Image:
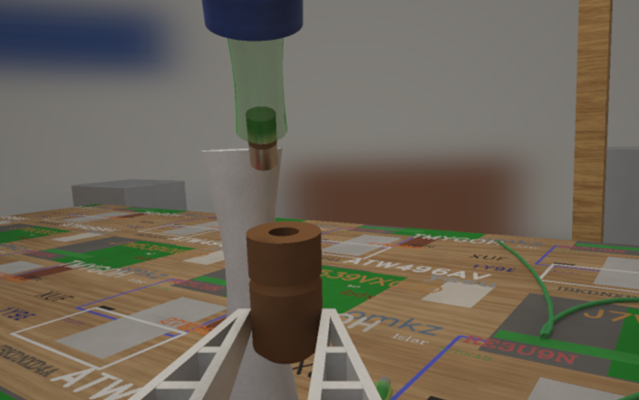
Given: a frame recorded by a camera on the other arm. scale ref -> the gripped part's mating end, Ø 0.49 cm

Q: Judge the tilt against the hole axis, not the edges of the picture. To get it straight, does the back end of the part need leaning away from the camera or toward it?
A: Away from the camera

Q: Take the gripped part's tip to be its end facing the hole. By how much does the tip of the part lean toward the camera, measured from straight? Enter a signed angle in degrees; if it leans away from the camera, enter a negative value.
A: -26°

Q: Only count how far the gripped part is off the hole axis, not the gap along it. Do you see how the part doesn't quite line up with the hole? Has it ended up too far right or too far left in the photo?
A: It's ended up too far left.

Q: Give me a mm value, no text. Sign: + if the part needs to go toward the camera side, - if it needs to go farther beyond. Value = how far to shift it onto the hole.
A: 2

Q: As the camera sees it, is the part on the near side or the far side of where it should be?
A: the far side

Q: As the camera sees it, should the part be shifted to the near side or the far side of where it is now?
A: the near side
